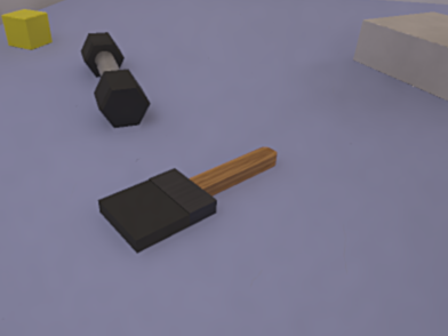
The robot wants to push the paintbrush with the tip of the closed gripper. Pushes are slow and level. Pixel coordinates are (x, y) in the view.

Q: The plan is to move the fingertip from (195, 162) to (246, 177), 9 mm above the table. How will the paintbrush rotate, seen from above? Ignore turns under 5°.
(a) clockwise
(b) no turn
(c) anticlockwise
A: a
